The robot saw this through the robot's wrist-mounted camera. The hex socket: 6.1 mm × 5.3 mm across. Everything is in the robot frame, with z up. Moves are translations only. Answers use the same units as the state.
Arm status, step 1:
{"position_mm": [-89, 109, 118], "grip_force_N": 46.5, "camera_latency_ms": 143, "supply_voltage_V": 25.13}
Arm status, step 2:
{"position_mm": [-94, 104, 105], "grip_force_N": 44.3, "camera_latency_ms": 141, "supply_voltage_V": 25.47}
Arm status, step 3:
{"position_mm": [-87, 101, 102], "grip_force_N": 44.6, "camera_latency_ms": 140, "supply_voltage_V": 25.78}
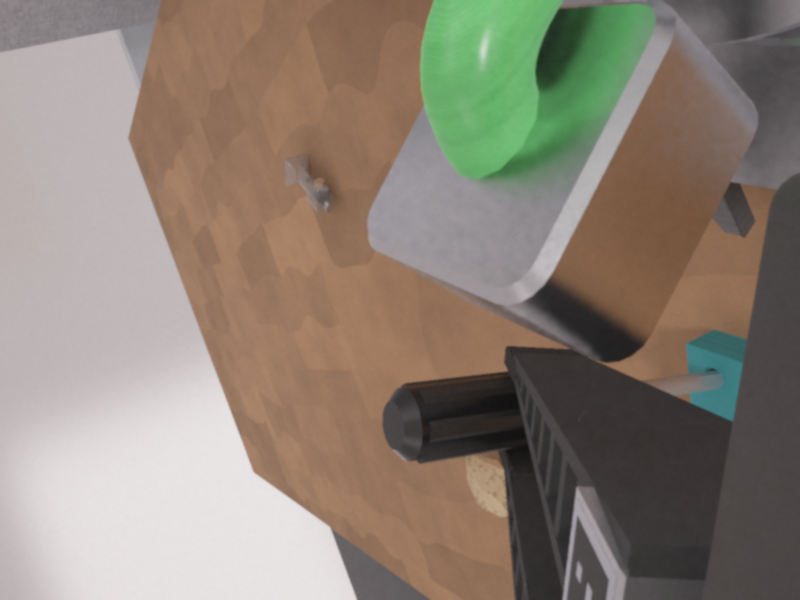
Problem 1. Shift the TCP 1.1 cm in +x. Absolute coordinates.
[-76, 101, 102]
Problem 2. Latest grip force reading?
44.6 N
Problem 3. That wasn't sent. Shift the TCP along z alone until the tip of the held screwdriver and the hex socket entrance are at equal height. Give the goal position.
[-87, 101, 101]
